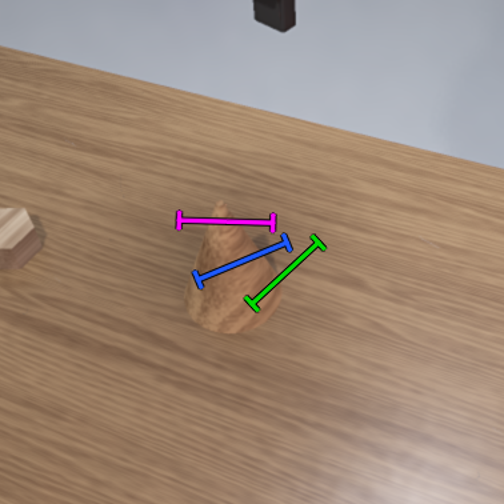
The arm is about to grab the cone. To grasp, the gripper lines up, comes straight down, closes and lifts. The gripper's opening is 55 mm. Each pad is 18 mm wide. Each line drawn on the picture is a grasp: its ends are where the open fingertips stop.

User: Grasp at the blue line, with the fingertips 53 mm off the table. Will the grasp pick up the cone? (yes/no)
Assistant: no
